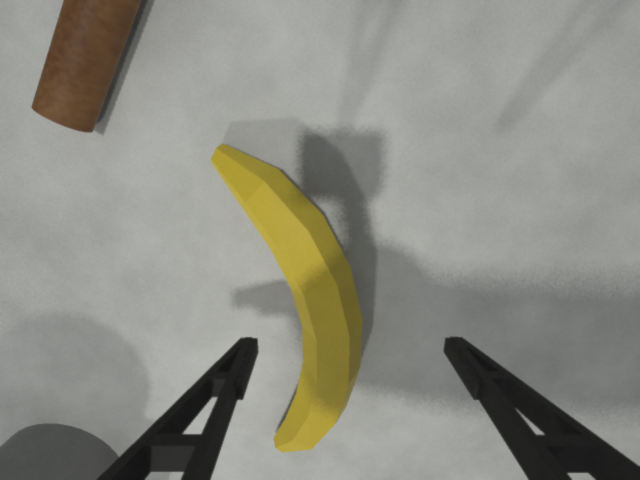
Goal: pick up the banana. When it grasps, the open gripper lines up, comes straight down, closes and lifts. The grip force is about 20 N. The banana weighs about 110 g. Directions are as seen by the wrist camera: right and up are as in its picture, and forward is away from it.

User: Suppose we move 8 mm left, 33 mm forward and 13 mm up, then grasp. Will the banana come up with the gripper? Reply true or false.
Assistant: false
